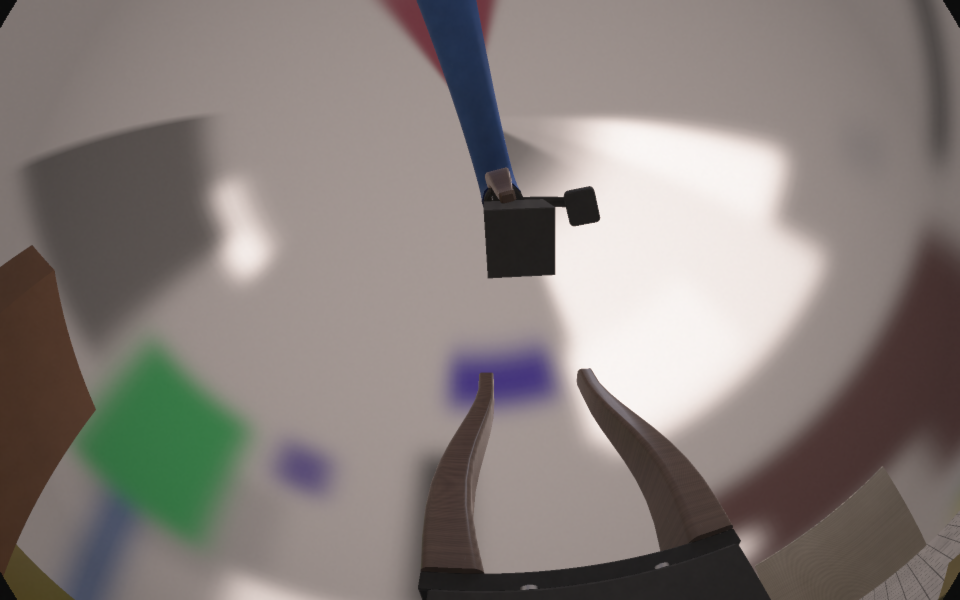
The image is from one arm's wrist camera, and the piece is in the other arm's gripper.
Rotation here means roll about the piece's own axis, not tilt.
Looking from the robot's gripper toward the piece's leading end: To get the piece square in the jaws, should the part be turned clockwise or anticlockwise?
clockwise

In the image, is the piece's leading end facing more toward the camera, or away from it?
toward

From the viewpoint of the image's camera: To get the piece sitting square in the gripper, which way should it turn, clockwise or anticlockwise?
anticlockwise

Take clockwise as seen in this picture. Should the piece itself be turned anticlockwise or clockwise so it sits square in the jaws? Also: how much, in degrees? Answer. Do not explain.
anticlockwise, 12 degrees

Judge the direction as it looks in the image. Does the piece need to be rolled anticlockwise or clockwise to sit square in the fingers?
anticlockwise
